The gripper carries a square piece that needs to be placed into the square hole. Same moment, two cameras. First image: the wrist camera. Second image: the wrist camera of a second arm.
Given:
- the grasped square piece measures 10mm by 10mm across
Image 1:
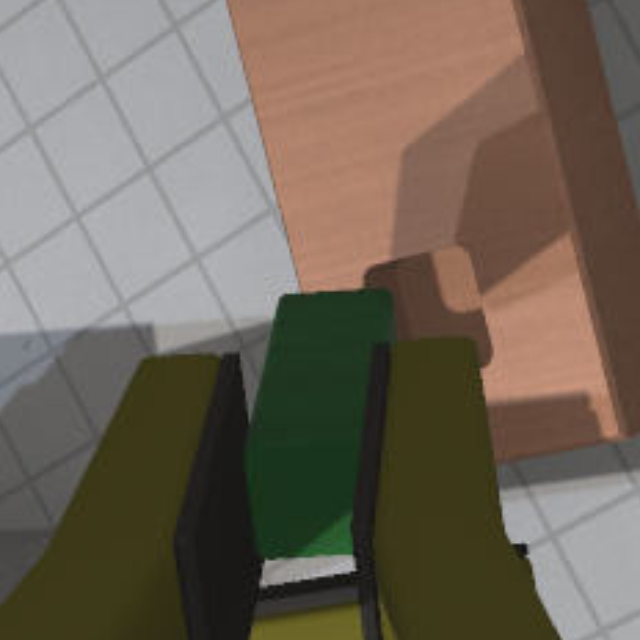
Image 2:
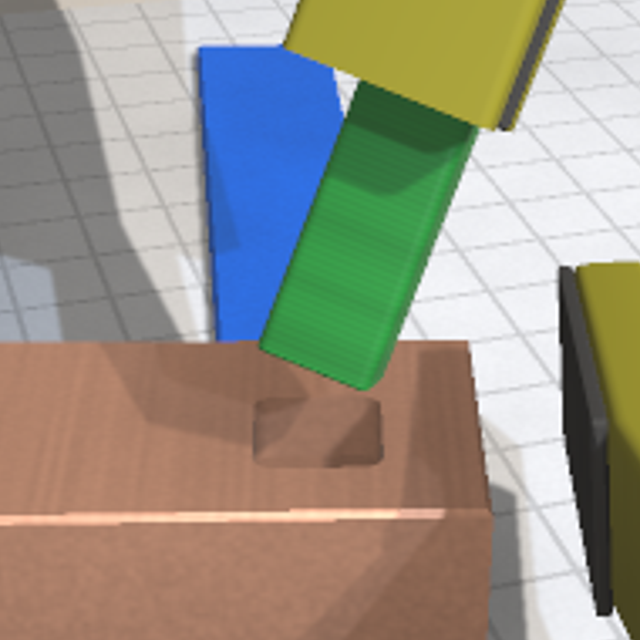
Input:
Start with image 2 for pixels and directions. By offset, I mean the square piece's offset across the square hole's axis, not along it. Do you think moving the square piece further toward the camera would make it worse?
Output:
Yes
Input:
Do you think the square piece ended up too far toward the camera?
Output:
Yes
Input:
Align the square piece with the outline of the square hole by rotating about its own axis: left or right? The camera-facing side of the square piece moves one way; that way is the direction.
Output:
right
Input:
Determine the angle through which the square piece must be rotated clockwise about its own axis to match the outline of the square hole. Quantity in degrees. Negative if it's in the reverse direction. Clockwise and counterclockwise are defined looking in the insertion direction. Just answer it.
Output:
-15
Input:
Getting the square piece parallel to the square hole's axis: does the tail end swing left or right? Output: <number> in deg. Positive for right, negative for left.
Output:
-21
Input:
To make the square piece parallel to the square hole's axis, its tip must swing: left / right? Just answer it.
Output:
right
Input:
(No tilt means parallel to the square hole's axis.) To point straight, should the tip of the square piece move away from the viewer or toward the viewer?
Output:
away
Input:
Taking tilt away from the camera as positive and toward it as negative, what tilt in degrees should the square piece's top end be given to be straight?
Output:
-21°
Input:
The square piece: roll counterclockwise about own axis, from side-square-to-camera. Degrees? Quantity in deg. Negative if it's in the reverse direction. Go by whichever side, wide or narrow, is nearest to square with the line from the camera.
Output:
-7
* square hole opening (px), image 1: (427, 316)
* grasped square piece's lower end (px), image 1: (340, 342)
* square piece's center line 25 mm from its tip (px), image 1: (320, 472)
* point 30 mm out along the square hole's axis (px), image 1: (250, 366)
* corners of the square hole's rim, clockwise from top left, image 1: (358, 268), (466, 242), (497, 365), (388, 389)
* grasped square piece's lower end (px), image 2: (320, 364)
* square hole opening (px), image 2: (317, 431)
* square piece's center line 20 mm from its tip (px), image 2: (405, 144)
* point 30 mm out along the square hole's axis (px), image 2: (316, 121)
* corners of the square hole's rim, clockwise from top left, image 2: (254, 397), (380, 396), (384, 466), (251, 468)
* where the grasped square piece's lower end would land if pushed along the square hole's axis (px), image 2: (320, 455)
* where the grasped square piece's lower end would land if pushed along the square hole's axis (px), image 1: (391, 327)
